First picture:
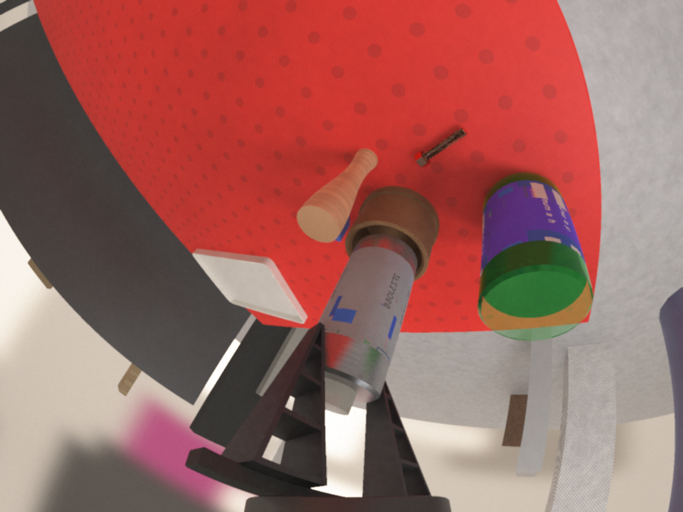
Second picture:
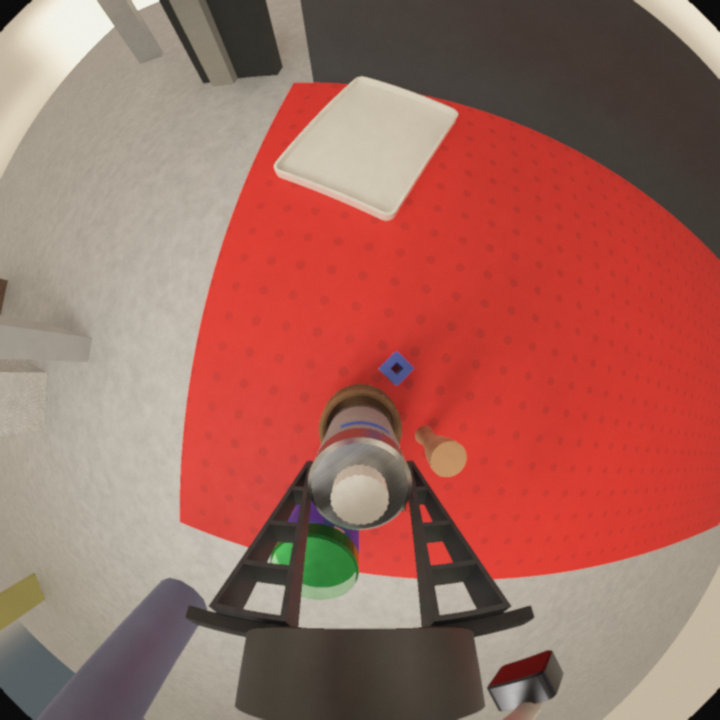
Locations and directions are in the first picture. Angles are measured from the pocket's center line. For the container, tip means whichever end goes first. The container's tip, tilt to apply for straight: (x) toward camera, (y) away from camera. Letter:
x
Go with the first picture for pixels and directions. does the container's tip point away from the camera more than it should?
yes
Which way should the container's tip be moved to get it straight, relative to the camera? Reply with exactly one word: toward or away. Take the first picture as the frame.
toward
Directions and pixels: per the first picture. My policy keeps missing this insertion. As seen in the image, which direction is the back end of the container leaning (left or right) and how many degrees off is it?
Right, 2 degrees
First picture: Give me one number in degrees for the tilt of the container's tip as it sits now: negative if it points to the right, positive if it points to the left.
+2°
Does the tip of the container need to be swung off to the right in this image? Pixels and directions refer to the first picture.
Yes.
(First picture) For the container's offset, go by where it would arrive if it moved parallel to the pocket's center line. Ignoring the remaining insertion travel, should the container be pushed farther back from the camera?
Yes.
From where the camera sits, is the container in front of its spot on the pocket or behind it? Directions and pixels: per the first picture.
in front
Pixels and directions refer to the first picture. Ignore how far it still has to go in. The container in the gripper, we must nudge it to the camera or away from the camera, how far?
Away from the camera, 1.2 mm.
